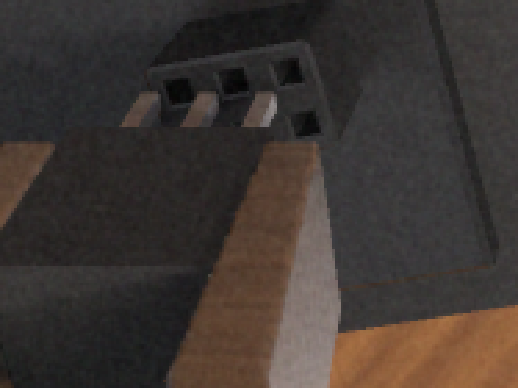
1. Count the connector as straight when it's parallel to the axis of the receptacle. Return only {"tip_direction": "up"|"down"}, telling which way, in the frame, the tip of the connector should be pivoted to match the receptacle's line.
{"tip_direction": "down"}

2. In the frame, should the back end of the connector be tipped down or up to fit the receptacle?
up

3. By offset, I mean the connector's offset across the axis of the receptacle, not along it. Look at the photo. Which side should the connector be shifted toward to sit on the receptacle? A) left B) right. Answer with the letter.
B

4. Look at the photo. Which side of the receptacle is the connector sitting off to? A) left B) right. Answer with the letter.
A

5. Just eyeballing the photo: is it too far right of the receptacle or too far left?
It's too far left.

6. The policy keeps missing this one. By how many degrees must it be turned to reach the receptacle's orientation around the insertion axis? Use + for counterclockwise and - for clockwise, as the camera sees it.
11°

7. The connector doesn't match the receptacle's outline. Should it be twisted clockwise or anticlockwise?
anticlockwise
